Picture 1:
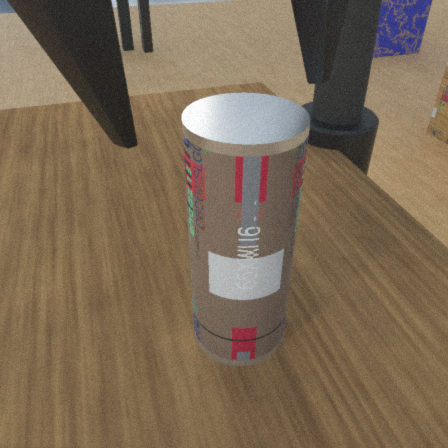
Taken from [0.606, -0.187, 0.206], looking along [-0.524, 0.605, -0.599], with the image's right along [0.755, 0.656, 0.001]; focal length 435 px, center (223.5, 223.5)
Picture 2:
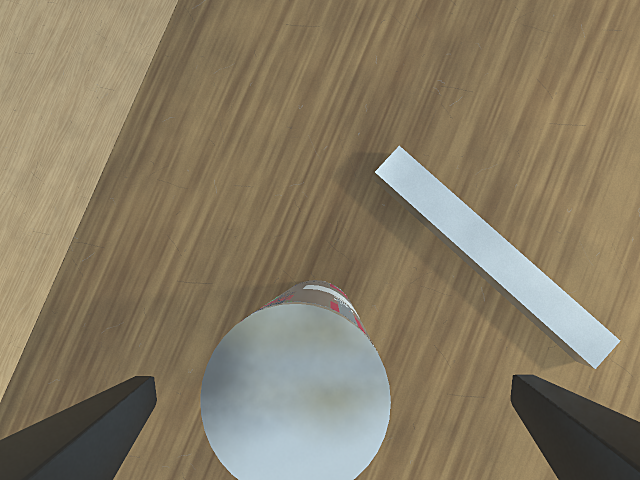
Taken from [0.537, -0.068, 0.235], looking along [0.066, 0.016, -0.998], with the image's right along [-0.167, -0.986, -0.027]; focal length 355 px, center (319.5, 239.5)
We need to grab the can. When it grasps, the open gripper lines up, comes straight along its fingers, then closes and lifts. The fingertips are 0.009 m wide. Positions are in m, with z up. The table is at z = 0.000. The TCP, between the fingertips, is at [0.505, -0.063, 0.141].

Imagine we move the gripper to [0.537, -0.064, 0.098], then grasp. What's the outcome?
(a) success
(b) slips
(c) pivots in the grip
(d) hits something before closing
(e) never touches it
b

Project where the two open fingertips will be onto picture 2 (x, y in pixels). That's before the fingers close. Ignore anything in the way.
[202, 264] and [441, 261]
